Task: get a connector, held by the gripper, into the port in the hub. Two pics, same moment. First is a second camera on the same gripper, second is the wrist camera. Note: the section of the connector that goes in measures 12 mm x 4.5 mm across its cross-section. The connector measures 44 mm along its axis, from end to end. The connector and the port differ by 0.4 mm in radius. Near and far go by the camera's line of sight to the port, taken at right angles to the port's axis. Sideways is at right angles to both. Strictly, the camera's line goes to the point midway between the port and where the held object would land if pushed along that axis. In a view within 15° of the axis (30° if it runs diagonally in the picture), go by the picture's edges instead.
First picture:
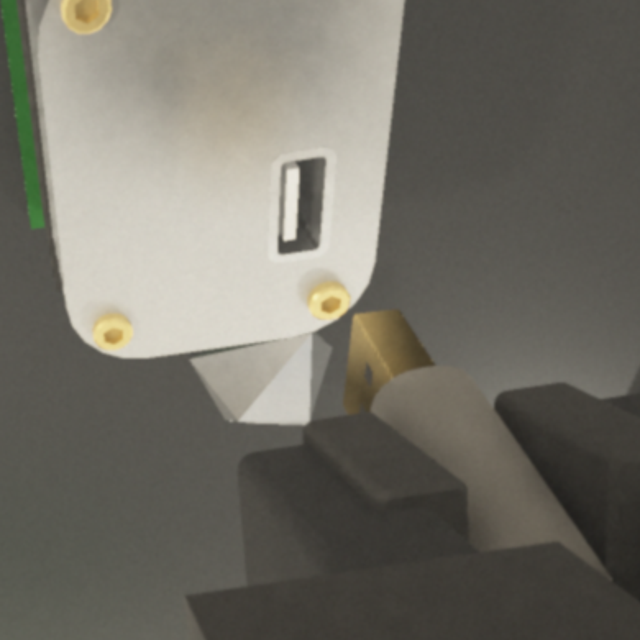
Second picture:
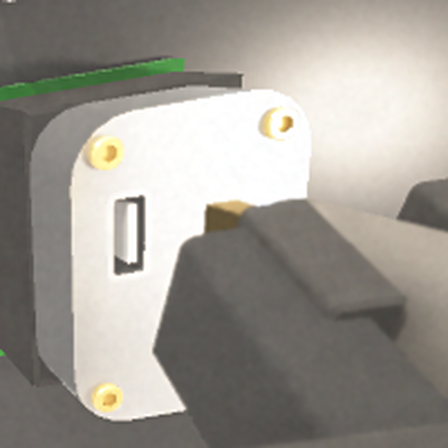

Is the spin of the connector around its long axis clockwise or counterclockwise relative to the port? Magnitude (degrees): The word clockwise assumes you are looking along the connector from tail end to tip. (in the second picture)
Clockwise, 1°

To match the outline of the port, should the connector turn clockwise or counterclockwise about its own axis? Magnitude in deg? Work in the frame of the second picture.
Counterclockwise, 1°

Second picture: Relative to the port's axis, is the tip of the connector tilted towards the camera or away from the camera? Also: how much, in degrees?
0°

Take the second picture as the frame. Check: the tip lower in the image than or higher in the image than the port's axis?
Higher

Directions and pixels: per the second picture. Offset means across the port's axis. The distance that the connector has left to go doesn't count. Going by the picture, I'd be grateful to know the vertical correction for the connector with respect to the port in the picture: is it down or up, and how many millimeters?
Down, 3 mm

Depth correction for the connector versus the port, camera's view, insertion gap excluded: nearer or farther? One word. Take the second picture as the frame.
farther

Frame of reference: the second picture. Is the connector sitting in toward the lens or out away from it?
in
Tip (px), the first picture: (369,357)
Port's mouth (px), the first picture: (300,207)
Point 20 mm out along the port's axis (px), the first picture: (356,298)
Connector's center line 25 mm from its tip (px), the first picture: (472,536)
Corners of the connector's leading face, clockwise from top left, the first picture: (352,313), (399,307), (384,399), (341,405)
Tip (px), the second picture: (217,246)
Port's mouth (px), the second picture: (129,235)
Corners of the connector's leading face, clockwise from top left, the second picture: (203,203), (238,197), (231,287), (197,292)
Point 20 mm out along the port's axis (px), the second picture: (196,267)
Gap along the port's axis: 25 mm
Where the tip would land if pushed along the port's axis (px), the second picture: (129,210)
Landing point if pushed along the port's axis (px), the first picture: (299,236)
